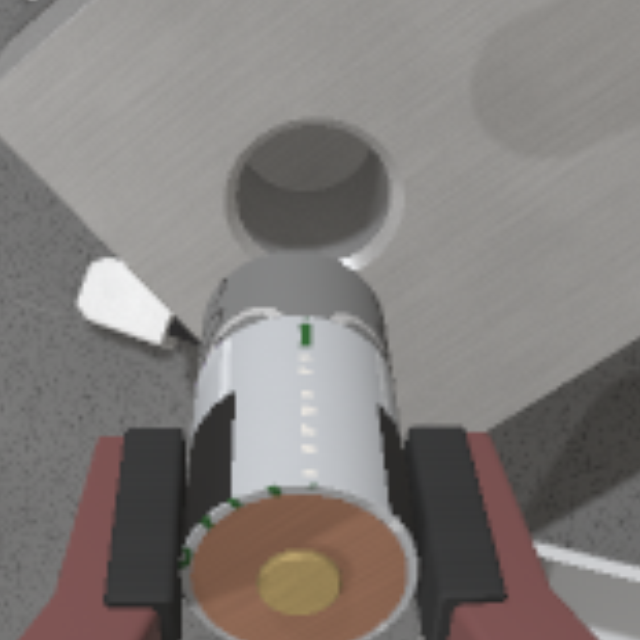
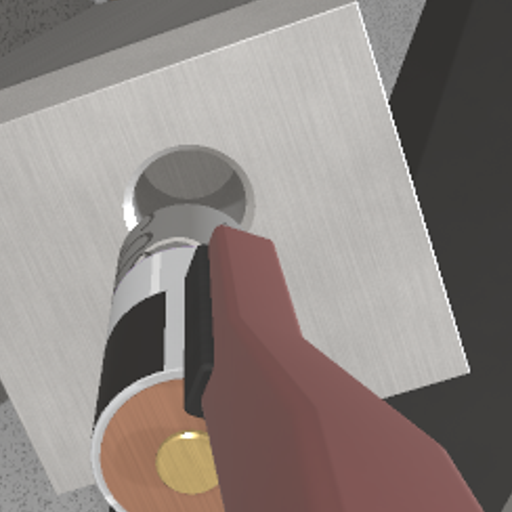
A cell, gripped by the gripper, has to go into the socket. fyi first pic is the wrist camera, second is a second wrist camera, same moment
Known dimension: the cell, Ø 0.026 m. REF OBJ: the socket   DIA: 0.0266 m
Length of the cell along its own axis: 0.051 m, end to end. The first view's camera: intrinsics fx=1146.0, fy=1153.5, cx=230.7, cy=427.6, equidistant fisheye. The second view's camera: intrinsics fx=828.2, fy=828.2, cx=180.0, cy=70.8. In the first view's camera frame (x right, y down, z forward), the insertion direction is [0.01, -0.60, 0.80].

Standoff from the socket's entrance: 37.6 mm
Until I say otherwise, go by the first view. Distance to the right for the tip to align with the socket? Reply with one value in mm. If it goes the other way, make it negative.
5.1
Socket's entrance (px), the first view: (314,202)
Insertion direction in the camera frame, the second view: [0.00, -0.28, 0.96]
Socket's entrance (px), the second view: (189,206)
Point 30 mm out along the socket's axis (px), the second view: (190,272)
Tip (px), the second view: (187,267)
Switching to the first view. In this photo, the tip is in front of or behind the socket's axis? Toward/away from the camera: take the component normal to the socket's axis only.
Behind
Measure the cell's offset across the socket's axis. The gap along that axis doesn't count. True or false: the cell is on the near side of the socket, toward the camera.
False
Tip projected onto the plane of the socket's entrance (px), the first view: (285,214)
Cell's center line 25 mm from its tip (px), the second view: (189,345)
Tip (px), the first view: (293,330)
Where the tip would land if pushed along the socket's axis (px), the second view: (186,185)
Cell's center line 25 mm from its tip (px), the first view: (296,437)
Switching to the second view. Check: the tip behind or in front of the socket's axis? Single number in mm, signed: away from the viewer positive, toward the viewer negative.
-5.3
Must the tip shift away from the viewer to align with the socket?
Yes
